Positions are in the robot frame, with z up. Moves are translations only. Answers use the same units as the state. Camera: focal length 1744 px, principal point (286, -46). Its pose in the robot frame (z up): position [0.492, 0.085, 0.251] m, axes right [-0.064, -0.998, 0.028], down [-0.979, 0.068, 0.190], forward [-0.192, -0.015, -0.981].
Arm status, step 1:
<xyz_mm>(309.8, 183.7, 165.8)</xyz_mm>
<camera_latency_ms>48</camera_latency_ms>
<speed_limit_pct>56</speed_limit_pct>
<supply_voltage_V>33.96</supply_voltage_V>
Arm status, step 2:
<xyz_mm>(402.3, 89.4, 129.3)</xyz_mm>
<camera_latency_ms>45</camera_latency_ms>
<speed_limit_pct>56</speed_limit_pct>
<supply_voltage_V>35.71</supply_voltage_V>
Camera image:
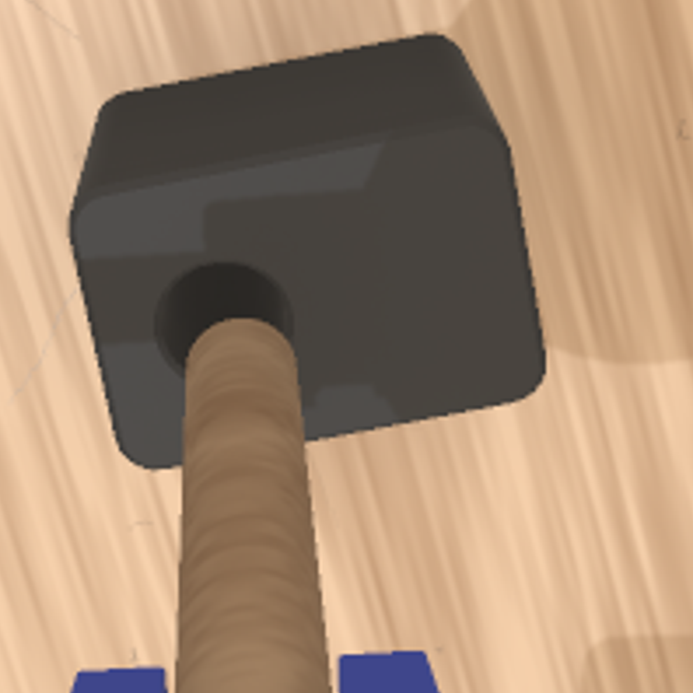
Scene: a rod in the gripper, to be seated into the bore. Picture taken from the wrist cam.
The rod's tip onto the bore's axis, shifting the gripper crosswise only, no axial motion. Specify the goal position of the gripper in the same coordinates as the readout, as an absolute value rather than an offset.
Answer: (404.1, 91.5, 129.3)
